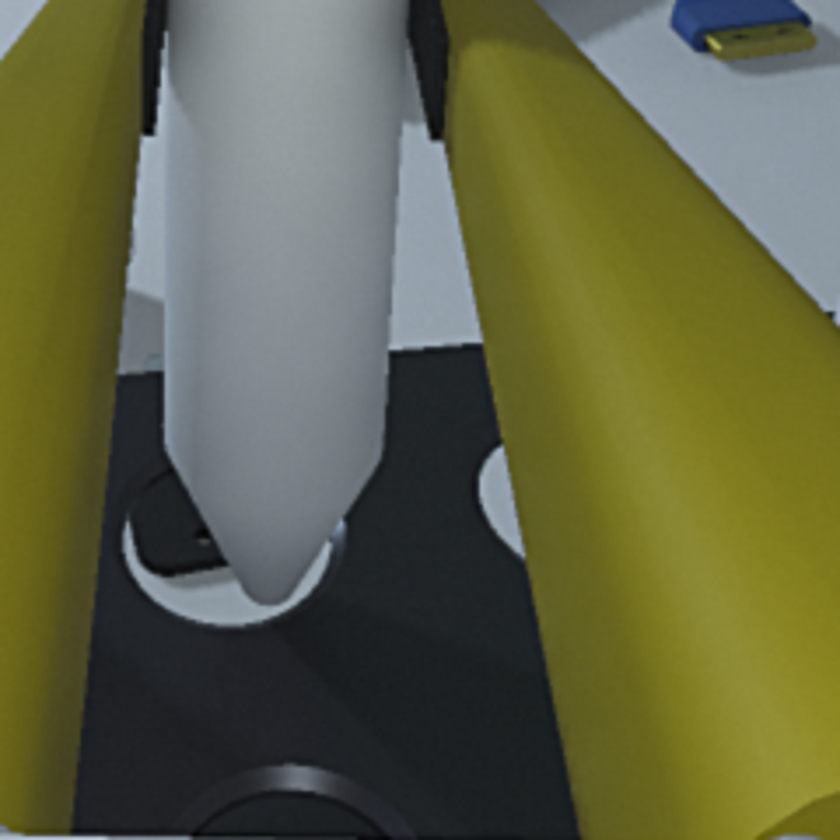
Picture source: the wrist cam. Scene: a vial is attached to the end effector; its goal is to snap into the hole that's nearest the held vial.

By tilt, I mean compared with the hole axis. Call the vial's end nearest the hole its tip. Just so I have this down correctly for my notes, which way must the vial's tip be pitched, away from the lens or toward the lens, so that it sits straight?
Away

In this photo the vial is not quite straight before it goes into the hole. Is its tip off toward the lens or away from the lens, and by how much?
Toward the lens, 2.7°

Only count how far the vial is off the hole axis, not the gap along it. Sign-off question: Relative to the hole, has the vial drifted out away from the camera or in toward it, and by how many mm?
In toward the camera, 10.6 mm

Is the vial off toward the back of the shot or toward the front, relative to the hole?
Toward the front

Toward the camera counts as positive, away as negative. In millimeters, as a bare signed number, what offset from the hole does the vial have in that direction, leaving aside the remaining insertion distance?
10.6

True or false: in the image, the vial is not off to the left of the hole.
True

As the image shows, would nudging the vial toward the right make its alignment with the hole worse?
Yes
